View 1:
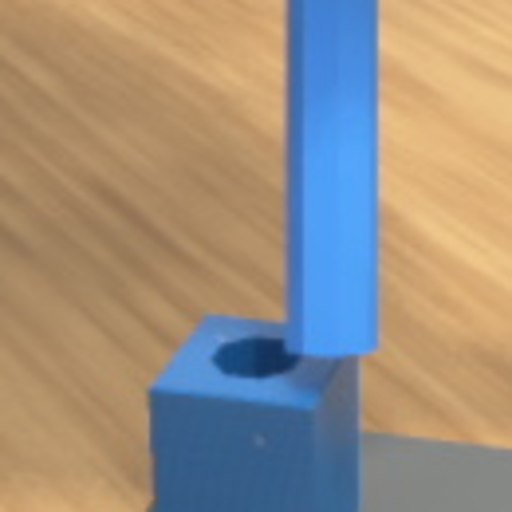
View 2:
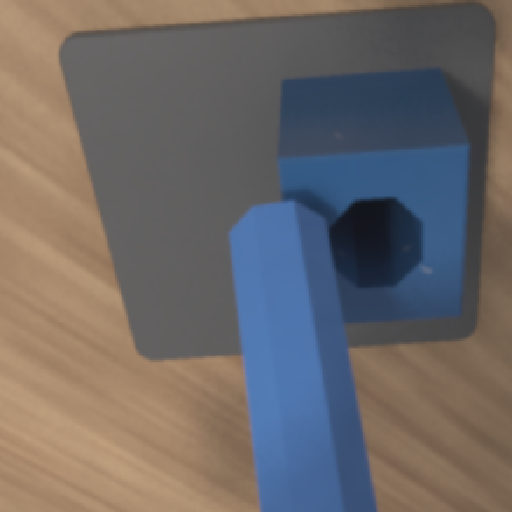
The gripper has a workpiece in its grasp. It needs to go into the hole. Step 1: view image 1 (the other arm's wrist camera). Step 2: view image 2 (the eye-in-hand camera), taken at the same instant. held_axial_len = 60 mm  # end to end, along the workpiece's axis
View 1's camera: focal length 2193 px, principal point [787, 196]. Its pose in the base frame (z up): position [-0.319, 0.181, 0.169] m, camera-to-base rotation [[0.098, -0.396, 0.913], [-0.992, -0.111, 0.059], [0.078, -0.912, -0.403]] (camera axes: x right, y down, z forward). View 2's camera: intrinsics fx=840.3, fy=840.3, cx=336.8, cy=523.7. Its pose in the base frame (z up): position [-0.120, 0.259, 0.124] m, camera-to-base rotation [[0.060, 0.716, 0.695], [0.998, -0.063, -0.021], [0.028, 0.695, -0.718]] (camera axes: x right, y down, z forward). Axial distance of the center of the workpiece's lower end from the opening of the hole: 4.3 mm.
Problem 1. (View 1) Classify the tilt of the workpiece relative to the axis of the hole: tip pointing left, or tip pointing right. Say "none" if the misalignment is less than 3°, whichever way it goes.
none

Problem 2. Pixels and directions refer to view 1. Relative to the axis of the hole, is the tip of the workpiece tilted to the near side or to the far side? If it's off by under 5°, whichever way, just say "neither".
Near side

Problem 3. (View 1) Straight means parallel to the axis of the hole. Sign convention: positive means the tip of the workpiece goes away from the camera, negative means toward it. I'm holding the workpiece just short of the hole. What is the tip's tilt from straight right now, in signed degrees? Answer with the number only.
-21

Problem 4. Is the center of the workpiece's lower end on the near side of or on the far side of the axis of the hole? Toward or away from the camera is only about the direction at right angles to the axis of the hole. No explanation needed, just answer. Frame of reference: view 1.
Near side

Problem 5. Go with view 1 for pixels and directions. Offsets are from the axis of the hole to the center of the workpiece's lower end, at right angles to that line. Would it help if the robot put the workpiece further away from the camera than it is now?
Yes

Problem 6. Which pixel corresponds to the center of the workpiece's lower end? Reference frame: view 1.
[332, 350]

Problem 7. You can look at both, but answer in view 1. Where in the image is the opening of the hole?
[256, 357]

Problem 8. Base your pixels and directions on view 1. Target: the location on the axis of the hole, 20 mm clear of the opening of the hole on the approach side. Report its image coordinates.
[253, 217]

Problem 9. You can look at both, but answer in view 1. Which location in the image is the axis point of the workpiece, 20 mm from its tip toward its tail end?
[332, 192]

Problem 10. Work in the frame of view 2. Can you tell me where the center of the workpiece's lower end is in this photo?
[279, 240]

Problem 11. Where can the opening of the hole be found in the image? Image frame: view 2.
[376, 244]

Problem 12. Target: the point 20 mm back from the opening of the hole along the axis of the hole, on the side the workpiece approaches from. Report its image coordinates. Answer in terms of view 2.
[388, 335]

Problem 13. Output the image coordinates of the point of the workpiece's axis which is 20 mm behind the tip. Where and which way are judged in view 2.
[300, 386]

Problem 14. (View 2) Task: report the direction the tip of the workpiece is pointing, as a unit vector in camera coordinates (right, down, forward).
[-0.14, -0.89, 0.44]

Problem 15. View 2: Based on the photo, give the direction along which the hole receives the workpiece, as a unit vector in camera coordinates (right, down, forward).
[-0.03, -0.70, 0.72]

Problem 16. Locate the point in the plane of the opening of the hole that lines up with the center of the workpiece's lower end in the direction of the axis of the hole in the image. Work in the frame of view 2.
[280, 223]

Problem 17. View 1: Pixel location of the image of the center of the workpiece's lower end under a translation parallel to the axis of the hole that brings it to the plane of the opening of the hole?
[332, 379]
